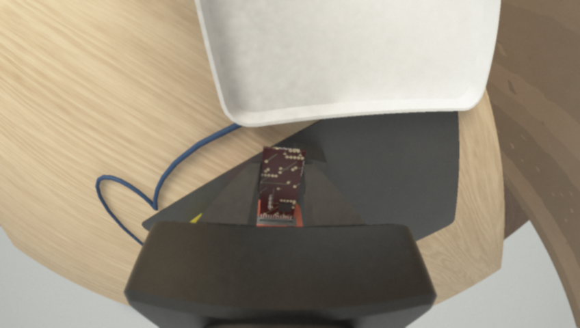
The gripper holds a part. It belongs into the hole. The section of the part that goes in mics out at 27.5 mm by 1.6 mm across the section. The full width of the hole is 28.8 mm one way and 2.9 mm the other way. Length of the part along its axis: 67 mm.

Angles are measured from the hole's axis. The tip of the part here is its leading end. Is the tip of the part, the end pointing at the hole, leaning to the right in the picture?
Yes

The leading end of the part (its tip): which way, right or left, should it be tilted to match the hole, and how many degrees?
Left, 3°

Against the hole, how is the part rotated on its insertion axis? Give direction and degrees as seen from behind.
Clockwise 4°

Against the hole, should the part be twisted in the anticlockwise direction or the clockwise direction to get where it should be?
anticlockwise

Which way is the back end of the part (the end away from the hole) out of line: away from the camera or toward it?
Away from the camera

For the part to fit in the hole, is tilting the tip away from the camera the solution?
Yes

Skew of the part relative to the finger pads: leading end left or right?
left

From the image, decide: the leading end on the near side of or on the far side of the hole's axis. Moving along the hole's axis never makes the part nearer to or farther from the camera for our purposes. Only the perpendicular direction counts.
near side

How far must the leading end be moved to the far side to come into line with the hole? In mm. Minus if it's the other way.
2.4
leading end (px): (276, 217)
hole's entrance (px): (276, 220)
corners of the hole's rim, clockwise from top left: (259, 218), (292, 219), (293, 222), (259, 221)
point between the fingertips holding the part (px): (281, 165)
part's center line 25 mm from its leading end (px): (278, 196)
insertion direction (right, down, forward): [-0.15, 0.73, 0.66]
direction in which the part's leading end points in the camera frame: [-0.10, 0.79, 0.61]
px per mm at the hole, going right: 1.2
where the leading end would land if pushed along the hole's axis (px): (275, 222)
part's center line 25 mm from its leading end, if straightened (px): (280, 198)
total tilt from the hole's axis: 5°
